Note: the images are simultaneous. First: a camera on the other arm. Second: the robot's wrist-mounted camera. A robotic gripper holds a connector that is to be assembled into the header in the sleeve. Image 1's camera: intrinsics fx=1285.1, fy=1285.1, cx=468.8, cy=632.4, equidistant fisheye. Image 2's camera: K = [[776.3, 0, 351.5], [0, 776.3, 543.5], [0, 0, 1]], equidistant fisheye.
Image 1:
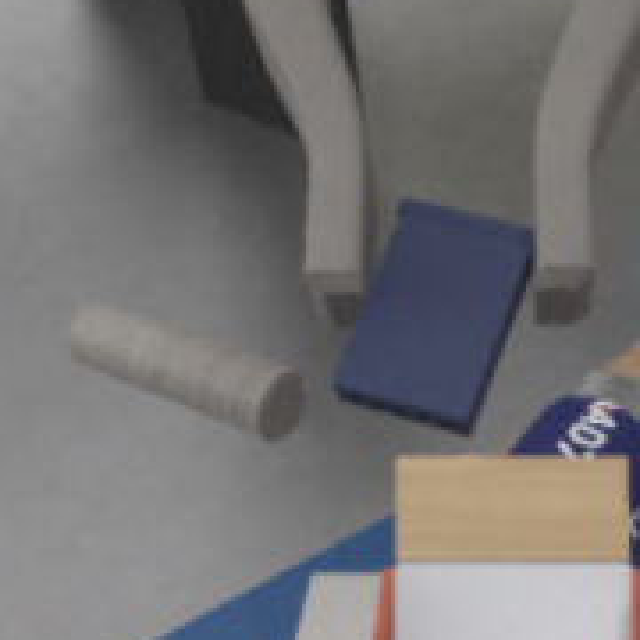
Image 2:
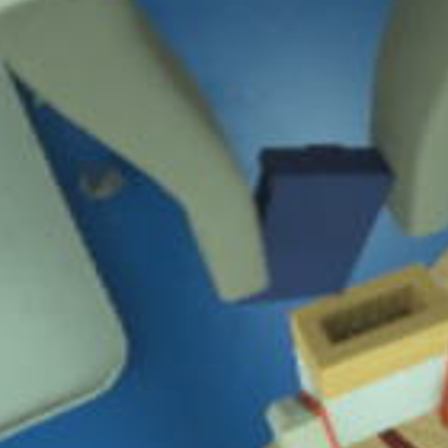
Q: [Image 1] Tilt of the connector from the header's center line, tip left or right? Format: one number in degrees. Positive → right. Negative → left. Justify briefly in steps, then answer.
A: Tip at (400,411)
20 mm back along its center line: (453,276)
If it were straight, that would be at (403,270)
The difference has a component of 50.4 px right
At about 7.7 px/mm, that's 50.4 / 7.7 = 6.5 mm
Its tail end leans asin(6.5 / 20) = 19° that way, so its tip points left
Answer: -19
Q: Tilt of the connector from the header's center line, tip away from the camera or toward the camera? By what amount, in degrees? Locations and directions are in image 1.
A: Away, 2 deg
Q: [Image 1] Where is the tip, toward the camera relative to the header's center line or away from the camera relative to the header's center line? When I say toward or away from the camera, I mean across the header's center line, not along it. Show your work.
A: Image 1: tip at (400,411), header at (510,475)
Image 2: tip at (287,288), header at (373,313)
Let g be the gap along the axis, d the offset away from image 1's camera, and s the offset to the right in image 1
s ≈ -13.4 mm
In image 1 it looks 8.2 mm out along the axis: 0.94 g - 0.33 d - 0.02 s = 8.2
In image 2 it looks 4.1 mm out along the axis: 0.55 g + 0.75 d + 0.37 s = 4.1
Solving: g = 10.1 mm, d = 4.7 mm
Answer: Away
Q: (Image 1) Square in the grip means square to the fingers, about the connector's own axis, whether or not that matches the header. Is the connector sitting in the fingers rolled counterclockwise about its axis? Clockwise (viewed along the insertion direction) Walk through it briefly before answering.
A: Across its tip, its midline runs from (334,392) to (468,430)
Square in the fingers, that would run from (333,391) to (468,432)
So it's rolled about 3° clockwise
Answer: No
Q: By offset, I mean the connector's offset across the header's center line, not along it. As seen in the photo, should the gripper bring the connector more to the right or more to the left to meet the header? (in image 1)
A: It should bring it more to the right.
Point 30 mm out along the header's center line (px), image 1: (507,254)
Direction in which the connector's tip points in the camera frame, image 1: [-0.33, 0.93, -0.18]
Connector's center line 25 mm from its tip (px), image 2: (327,176)
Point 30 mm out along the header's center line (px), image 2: (374,200)
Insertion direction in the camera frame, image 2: [0.02, 0.28, 0.96]
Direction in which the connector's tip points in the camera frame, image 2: [-0.29, 0.38, 0.88]
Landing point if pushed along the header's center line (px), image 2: (292,321)
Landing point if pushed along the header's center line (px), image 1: (399,488)
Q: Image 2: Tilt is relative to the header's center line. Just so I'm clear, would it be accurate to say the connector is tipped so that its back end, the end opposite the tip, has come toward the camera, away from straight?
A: No
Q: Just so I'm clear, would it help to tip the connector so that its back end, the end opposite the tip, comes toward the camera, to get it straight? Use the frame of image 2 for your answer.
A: Yes
